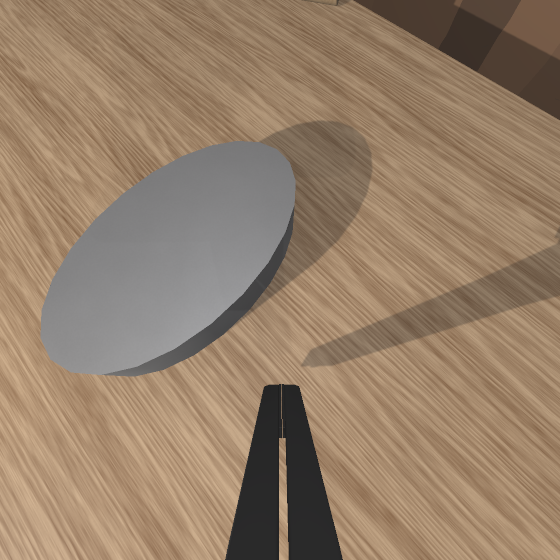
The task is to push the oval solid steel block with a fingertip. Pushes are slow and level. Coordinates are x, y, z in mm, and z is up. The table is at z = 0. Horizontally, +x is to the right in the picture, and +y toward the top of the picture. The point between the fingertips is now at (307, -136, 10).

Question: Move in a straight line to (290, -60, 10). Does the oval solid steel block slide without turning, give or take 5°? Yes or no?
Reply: No

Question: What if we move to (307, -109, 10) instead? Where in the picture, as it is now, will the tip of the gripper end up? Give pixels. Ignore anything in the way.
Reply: (281, 329)

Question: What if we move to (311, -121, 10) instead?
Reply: (289, 354)

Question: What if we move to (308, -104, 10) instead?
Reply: (283, 319)

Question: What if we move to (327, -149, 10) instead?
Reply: (326, 419)
